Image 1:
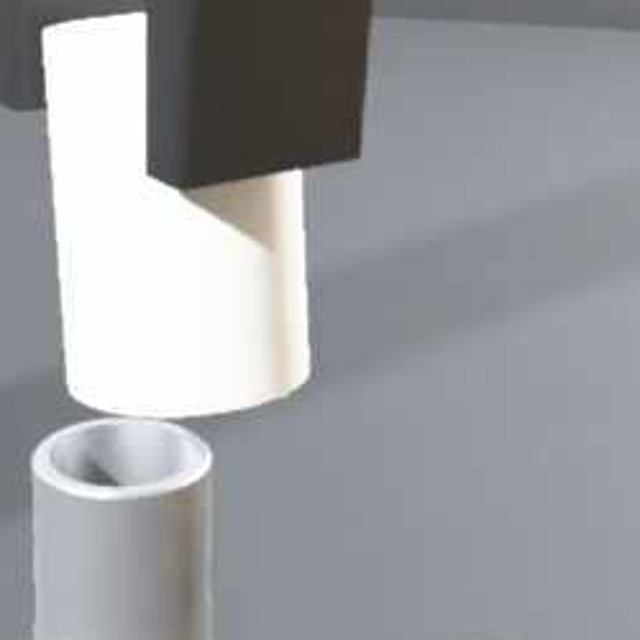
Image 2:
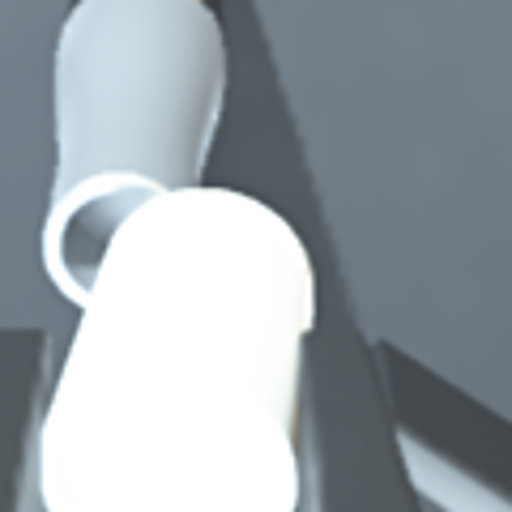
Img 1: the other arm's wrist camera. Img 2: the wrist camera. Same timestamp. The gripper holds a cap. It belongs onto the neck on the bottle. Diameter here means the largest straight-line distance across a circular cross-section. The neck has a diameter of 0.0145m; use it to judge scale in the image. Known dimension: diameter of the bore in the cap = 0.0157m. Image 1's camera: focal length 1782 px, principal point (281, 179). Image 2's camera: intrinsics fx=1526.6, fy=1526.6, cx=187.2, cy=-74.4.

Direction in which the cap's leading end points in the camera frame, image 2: [0.12, -0.27, 0.95]
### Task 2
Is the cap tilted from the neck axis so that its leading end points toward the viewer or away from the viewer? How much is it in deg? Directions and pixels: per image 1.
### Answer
6° toward
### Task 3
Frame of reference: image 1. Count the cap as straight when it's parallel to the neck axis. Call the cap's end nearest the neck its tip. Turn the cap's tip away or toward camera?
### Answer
away
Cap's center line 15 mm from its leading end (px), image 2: (186, 380)
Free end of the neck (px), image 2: (120, 247)
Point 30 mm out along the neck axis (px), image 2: (99, 439)
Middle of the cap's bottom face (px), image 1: (189, 379)
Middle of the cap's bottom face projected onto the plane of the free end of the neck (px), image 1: (189, 489)
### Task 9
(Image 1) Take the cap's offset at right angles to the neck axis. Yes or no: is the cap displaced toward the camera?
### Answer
Yes
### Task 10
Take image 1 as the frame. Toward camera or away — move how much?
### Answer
6.4 mm away from the camera.
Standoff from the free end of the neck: 9.3 mm
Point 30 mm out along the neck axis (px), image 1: (118, 95)
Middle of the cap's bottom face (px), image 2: (208, 284)
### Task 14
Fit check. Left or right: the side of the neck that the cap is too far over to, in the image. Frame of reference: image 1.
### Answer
Right
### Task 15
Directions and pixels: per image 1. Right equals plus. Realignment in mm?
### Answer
-5.3 mm
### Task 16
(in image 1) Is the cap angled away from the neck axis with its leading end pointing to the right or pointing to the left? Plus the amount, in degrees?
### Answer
3° right
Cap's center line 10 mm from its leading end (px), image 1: (181, 252)
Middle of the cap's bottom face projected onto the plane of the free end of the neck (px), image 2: (208, 235)
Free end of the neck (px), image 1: (121, 453)
